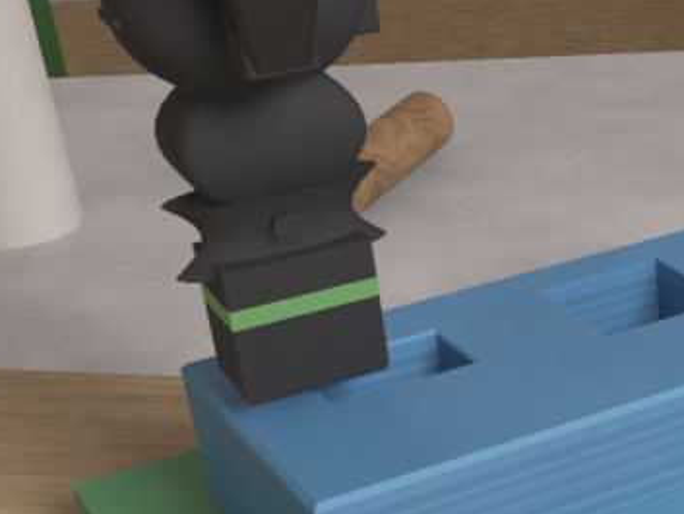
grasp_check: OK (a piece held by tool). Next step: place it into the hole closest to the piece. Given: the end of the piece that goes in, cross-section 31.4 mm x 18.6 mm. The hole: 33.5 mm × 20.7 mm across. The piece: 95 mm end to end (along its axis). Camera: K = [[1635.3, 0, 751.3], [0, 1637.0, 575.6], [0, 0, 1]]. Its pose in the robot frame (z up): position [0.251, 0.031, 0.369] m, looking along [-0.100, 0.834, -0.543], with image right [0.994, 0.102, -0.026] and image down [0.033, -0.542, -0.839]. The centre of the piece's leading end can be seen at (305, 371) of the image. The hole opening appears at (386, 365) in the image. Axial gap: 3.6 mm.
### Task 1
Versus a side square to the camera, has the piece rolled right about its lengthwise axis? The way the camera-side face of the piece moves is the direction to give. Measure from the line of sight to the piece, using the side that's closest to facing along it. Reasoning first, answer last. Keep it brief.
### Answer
Across its tip, its midline runs from (237, 389) to (370, 353)
Square to the camera, that would run from (234, 381) to (375, 361)
So it's rolled about 16° right
Answer: Yes

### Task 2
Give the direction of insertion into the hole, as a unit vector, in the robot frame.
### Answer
[0.00, 0.00, -1.00]

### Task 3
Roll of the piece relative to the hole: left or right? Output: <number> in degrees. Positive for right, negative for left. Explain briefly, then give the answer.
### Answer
Across its tip, its midline runs from (237, 389) to (370, 353)
Matched to the hole, that would run from (238, 390) to (370, 353)
So it's rolled about 1° left
Answer: -1

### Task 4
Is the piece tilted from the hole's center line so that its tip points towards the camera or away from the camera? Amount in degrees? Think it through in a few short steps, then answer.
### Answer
If it were straight, the piece would be seen about 66° from end-on
It's seen about 63° from end-on
Its back end leans 66 - 63 = 3° towards the camera, so its tip points away from the camera
Answer: 3 degrees away

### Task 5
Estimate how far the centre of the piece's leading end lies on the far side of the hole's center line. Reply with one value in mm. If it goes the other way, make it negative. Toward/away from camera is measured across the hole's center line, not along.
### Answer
-5.1

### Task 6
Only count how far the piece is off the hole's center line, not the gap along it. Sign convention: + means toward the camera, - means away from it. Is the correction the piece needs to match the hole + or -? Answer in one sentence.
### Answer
The correction is -.

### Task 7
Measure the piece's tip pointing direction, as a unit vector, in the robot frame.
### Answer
[-0.02, 0.03, -1.00]

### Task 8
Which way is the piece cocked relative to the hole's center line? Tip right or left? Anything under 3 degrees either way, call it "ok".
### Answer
ok

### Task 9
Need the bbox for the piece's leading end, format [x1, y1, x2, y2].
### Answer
[224, 338, 386, 406]

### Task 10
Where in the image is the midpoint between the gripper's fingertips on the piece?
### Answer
(239, 47)

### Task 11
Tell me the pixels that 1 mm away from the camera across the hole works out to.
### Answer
1.9

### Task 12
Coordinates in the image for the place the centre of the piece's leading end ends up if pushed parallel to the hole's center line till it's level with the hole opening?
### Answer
(308, 386)

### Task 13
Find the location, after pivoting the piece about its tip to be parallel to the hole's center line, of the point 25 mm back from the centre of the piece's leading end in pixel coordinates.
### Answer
(284, 261)
